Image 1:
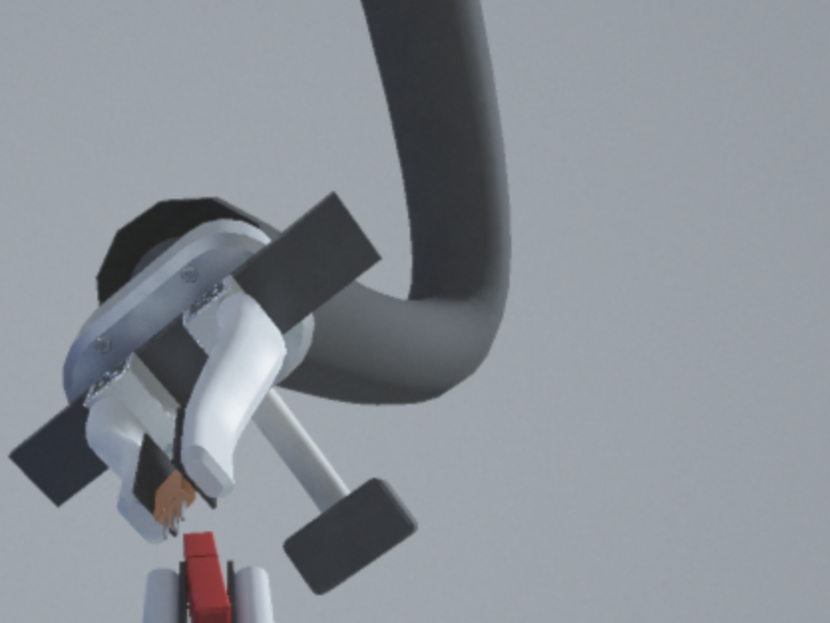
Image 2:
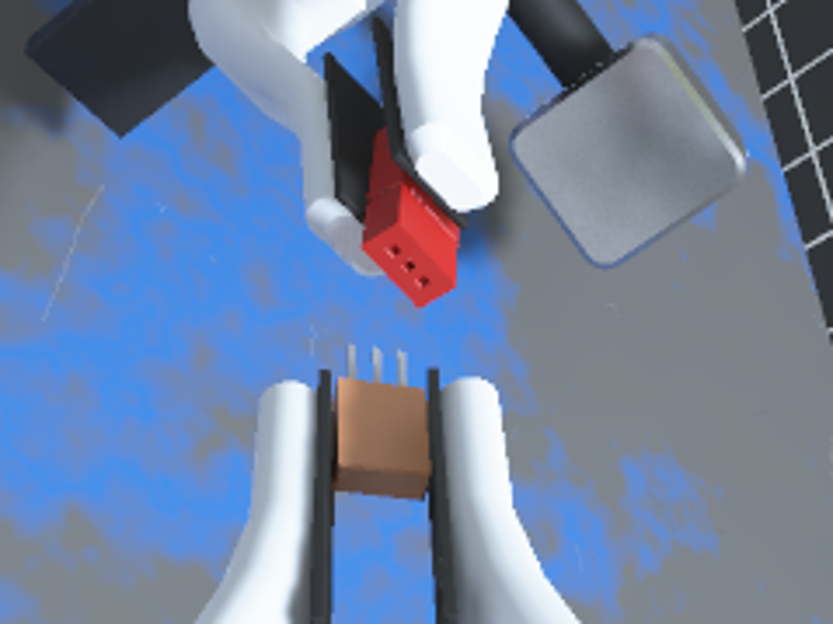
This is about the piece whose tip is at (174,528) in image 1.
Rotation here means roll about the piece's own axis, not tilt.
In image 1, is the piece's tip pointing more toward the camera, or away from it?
Toward

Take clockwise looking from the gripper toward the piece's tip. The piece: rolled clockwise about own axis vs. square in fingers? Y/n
Yes

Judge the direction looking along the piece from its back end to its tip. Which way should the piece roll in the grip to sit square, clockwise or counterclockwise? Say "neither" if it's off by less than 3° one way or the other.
Counterclockwise
